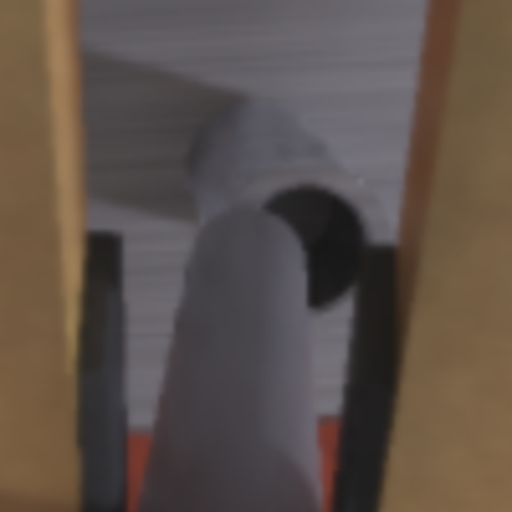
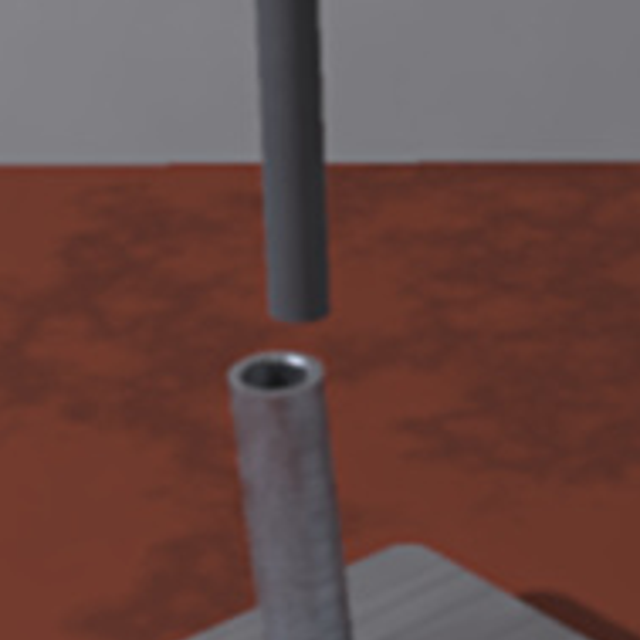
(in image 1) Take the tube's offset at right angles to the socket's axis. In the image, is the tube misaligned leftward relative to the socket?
Yes

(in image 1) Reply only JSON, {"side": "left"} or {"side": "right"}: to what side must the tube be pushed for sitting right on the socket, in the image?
{"side": "right"}

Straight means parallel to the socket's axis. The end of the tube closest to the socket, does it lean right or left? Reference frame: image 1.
It leans right.
